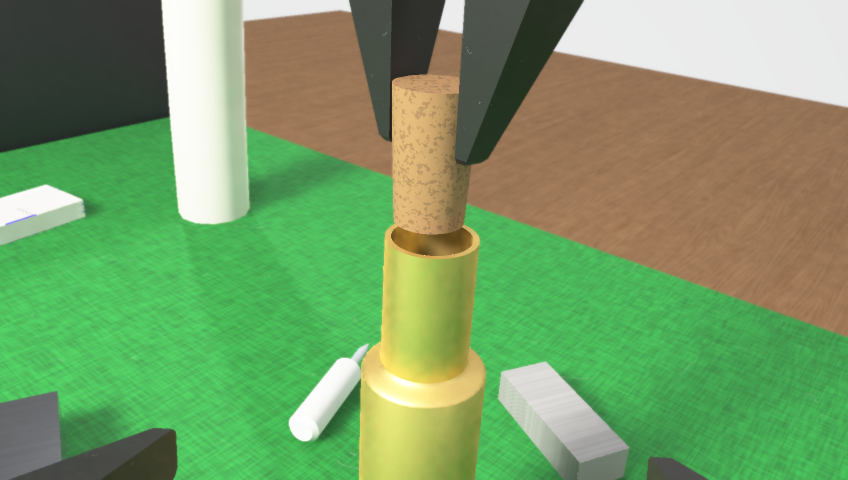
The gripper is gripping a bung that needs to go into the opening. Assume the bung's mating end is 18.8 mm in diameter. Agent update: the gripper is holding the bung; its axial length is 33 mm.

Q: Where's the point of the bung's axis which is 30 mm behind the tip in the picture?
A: [435, 98]
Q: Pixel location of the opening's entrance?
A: [432, 237]
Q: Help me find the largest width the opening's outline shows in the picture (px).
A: 82 px
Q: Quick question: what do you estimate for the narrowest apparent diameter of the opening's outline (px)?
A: 35 px
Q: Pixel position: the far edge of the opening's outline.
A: [433, 220]
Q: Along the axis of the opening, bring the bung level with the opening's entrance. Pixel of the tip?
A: [428, 228]
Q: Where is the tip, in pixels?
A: [428, 220]
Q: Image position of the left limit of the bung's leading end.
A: [393, 218]
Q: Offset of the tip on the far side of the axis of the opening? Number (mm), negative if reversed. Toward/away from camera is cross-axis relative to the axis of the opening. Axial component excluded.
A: +4.8
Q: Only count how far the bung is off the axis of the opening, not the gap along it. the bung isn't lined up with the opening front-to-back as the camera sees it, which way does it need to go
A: forward, toward the camera
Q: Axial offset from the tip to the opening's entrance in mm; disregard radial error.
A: 2.3 mm
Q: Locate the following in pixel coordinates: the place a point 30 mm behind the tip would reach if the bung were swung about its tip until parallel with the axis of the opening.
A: [436, 99]
